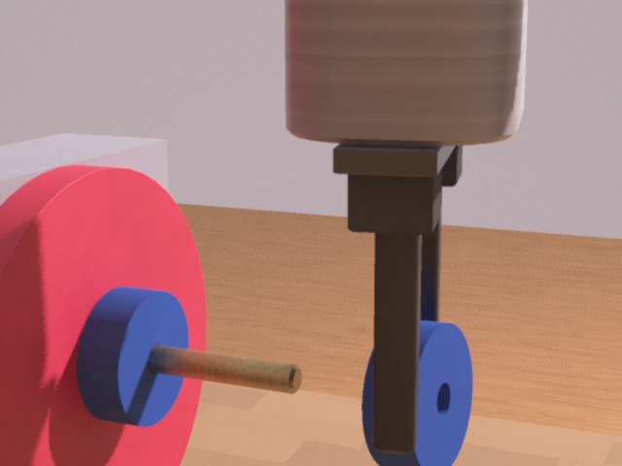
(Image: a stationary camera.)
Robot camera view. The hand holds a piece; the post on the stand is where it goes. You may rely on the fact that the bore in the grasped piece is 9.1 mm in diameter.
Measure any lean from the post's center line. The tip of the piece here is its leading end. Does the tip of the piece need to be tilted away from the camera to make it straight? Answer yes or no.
no
